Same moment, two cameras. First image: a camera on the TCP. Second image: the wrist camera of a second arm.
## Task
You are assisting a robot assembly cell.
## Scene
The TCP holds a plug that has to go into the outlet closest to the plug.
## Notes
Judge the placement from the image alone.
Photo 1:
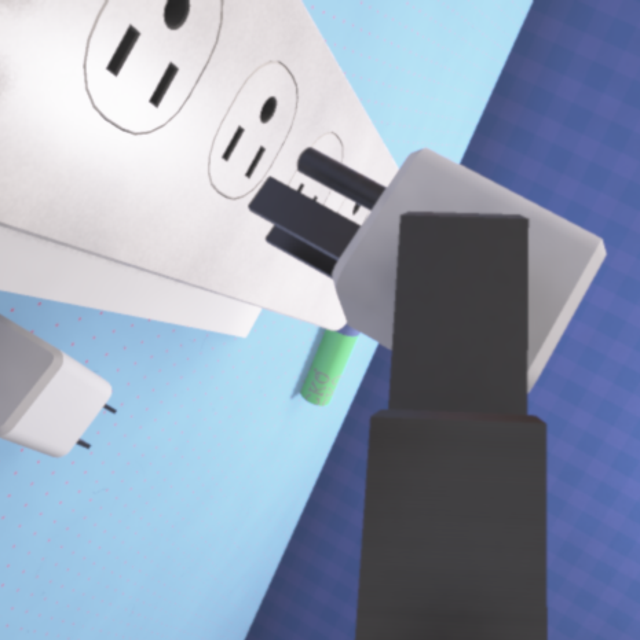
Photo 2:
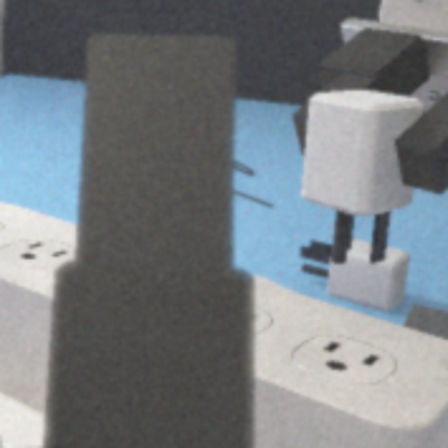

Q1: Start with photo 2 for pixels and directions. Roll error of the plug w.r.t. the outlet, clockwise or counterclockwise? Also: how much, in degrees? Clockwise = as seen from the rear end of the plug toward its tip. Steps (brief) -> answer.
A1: Across its tip, its midline runs from [331, 253] to [369, 265]
Matched to the outlet, that would run from [328, 254] to [371, 264]
So it's rolled about 13° clockwise
Final answer: Clockwise, 13°

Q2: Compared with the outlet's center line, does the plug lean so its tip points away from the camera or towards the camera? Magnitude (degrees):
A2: Towards, 1°

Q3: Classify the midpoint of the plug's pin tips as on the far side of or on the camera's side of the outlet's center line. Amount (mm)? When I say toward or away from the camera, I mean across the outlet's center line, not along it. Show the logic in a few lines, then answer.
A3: Photo 2: tip at [350, 259], outlet at [344, 358]
Photo 1: tip at [283, 185], outlet at [159, 41]
Let g be the gap along the axis, d the offset away from photo 2's camera, and s the offset to the right in photo 2
s ≈ -2.2 mm
In photo 2 it looks 30.6 mm out along the axis: 0.9 g + 0.43 d = 30.6
In photo 1 it looks 11.9 mm across the axis (down is positive): 0.99 d + 0.16 s = 11.9
Solving: g = 28.1 mm, d = 12.4 mm
Final answer: Far side, 12.4 mm

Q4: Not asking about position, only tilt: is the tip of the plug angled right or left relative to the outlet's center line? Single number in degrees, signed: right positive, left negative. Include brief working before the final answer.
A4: Tip at [350, 259]
50 mm back along its center line: [366, 102]
If it were straight, that would be at [370, 102]
The difference has a component of 3.6 px left
At about 3.46 px/mm, that's 3.6 / 3.46 = 1.0 mm
Its rear end leans asin(1.0 / 50) = 1° that way, so its tip points right
Final answer: 1

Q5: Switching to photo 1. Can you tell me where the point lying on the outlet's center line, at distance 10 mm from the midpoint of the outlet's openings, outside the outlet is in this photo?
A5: [209, 66]

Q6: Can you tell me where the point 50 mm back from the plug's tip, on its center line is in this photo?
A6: [549, 331]

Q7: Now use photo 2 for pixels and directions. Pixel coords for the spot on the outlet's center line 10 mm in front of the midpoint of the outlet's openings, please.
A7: [348, 329]

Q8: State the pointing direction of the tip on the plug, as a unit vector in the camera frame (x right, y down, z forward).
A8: [-0.04, 0.98, 0.21]

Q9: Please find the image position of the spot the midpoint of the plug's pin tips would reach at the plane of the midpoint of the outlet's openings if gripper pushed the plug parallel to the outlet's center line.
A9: [339, 340]

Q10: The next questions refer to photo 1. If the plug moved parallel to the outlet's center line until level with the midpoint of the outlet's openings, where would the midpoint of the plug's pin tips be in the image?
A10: [148, 114]

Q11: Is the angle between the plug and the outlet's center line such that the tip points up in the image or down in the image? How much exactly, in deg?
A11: Up, 1°
